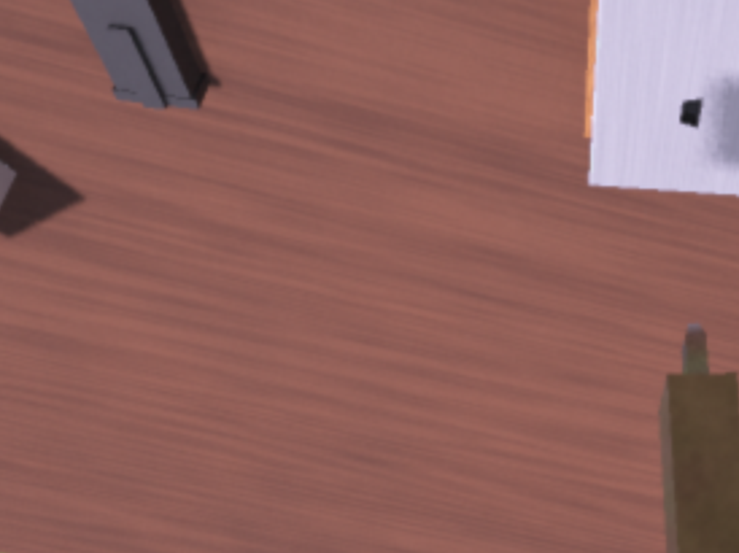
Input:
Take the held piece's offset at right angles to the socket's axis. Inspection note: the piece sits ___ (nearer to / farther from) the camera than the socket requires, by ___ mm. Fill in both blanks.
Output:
Nearer to, 4.6 mm
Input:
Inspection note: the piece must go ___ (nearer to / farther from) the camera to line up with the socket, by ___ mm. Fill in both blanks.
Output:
Farther from, 4.6 mm
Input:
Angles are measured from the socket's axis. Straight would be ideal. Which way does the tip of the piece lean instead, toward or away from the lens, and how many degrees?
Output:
Toward the lens, 6°
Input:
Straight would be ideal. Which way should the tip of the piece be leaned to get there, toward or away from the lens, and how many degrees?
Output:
Away from the lens, 6°
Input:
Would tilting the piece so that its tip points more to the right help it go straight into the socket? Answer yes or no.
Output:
yes
